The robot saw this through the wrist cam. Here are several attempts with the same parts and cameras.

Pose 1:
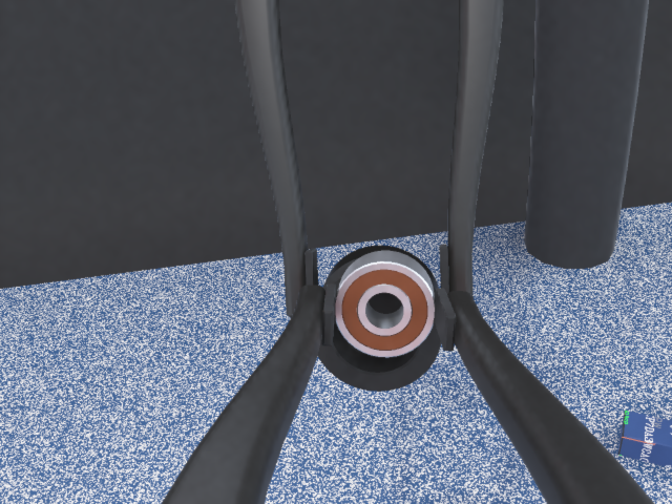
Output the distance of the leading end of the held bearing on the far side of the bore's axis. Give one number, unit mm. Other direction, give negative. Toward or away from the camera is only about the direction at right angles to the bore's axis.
-13.2

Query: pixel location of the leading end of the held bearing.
x=385, y=296

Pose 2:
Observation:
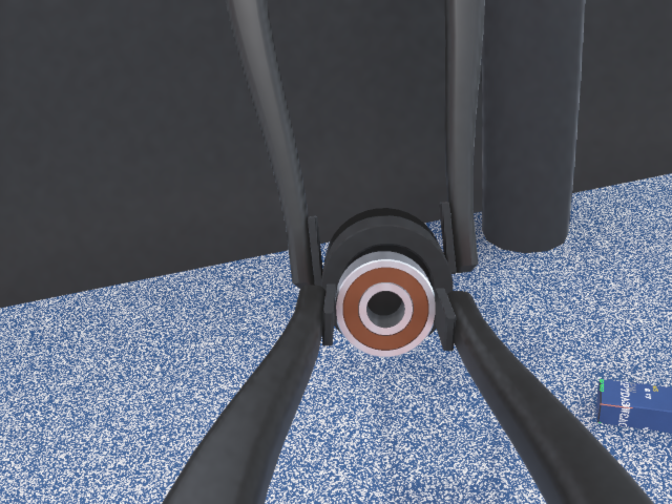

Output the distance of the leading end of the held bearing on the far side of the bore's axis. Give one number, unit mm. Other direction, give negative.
-1.6

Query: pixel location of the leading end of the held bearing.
x=383, y=298
